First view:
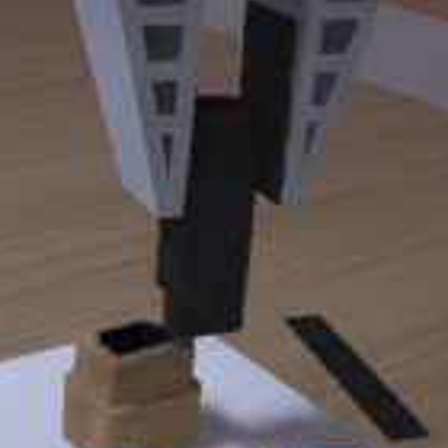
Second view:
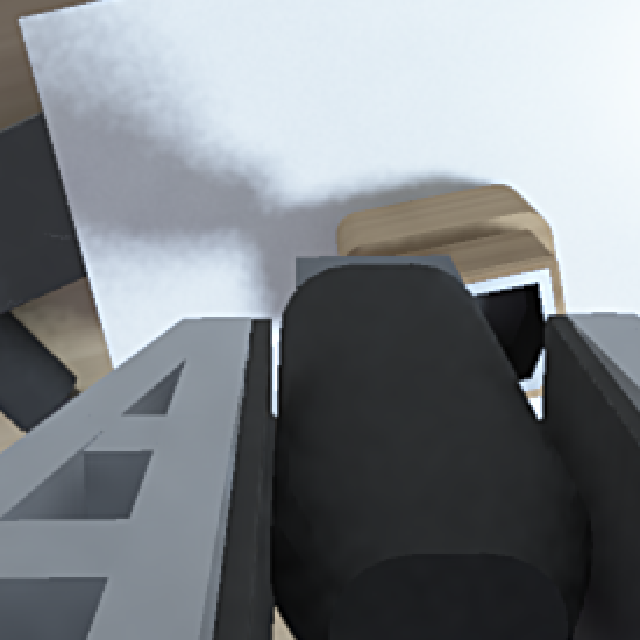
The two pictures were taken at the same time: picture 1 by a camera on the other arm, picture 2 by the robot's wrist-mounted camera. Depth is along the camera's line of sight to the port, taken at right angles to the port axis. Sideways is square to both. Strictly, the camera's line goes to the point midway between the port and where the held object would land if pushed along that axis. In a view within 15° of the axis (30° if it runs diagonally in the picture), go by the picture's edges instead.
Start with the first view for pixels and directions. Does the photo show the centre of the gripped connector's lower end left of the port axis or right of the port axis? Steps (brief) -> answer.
Tip at [197, 325], port at [135, 337]
Gap along the axis ≈ 3.9 mm
Pushed straight in, it lands at [196, 343]
Its miss has a component of 60.9 px right
Scale that way ≈ 4.96 px/mm
Offset = 60.9 / 4.96 = 12.3 mm
Final answer: Right
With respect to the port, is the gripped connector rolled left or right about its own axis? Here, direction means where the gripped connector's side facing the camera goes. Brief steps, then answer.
Across its tip, its midline runs from [163, 330] to [230, 320]
Matched to the port, that would run from [167, 334] to [226, 317]
So it's rolled about 11° left
Final answer: Left
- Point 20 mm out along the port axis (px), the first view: [140, 246]
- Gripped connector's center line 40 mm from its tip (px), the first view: [212, 134]
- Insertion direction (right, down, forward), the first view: [-0.03, 0.90, 0.43]
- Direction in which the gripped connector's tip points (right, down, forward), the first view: [-0.03, 0.90, 0.43]
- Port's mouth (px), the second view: [472, 343]
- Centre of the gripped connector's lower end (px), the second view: [372, 303]
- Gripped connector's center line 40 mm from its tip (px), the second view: [429, 558]
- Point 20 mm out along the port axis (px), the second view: [518, 439]
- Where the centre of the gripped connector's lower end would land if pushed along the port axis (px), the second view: [369, 290]
